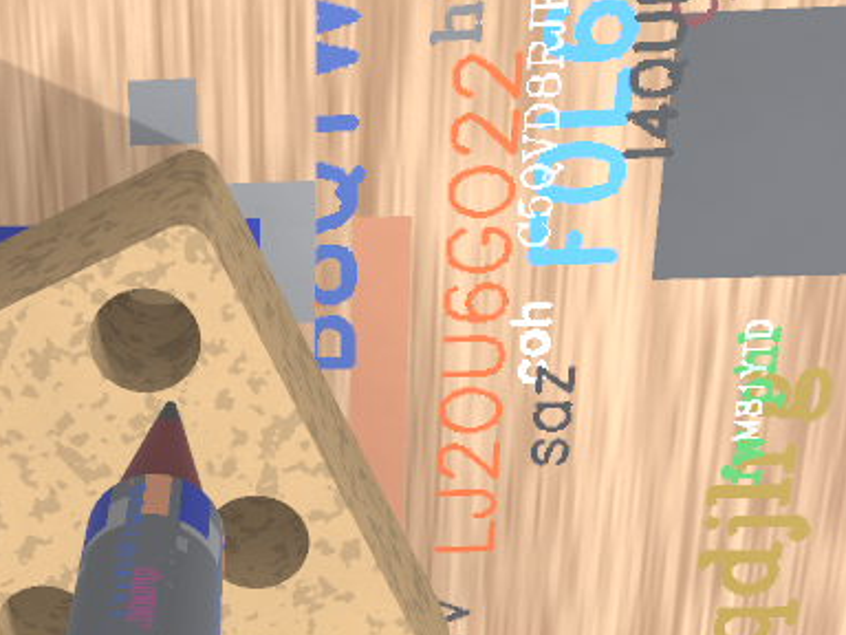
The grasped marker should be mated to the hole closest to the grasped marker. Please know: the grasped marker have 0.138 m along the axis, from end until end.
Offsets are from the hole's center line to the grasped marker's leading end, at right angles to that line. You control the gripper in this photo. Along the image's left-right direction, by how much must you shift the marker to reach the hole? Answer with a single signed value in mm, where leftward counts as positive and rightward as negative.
+5 mm
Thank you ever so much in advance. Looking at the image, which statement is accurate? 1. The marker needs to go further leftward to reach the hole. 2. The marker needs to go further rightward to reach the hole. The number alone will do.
1
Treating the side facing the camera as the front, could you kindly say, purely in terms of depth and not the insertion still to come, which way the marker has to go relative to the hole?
Toward the back
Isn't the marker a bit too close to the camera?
Yes
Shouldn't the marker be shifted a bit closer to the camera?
No
